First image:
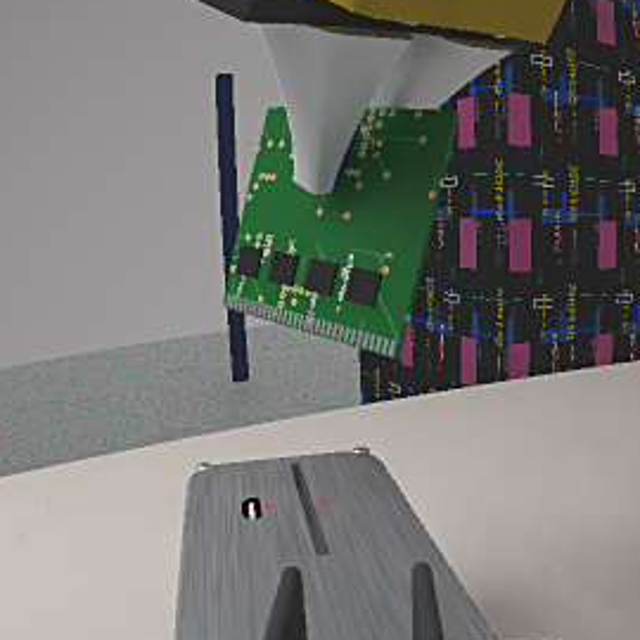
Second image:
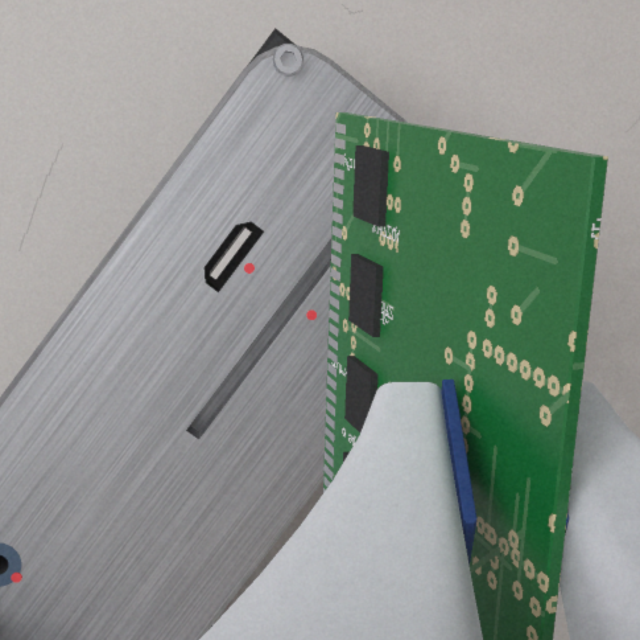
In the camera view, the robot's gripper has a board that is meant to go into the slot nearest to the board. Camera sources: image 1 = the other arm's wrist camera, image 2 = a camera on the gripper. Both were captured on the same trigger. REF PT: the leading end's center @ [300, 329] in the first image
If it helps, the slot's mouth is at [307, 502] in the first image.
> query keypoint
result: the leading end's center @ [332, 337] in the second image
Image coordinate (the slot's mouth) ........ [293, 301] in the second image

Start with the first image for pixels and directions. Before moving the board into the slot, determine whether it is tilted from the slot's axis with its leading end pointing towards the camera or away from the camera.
Towards

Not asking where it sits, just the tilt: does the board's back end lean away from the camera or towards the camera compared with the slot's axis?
Away

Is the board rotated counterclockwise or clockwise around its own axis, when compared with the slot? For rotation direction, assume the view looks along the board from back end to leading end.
Counterclockwise

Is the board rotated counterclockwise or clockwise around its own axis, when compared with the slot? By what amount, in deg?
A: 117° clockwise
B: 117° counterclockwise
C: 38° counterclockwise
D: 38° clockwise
C

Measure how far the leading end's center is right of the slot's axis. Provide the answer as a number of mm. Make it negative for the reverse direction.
1.2

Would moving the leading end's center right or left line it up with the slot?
Left

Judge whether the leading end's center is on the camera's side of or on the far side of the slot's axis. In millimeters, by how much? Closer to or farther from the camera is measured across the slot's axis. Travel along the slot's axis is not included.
Far side, 1.2 mm

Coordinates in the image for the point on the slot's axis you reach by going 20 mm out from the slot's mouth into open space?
[302, 430]

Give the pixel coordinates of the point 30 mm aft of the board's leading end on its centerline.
[327, 213]

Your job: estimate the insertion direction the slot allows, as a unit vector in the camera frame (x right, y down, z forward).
[0.02, 0.93, 0.38]

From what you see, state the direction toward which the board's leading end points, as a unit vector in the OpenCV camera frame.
[-0.23, 0.93, 0.27]

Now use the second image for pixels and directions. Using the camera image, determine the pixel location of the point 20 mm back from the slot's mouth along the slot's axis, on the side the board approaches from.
[303, 314]

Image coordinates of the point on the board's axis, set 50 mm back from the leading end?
[514, 475]

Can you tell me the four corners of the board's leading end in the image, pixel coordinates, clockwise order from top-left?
[335, 120], [346, 120], [331, 527], [321, 528]

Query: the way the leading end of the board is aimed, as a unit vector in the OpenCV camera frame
[-0.36, -0.28, 0.89]

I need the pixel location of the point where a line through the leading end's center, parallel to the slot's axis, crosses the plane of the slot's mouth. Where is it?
[302, 301]

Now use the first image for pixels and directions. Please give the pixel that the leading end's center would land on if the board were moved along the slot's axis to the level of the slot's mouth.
[311, 500]

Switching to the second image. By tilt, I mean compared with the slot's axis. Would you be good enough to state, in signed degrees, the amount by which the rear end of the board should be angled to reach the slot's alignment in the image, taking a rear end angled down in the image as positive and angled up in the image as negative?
-8°
